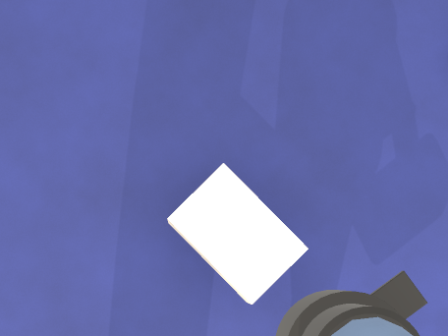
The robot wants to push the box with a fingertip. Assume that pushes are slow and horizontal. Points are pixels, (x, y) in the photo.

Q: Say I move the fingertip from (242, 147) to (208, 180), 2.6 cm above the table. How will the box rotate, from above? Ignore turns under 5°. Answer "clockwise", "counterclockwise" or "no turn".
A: counterclockwise
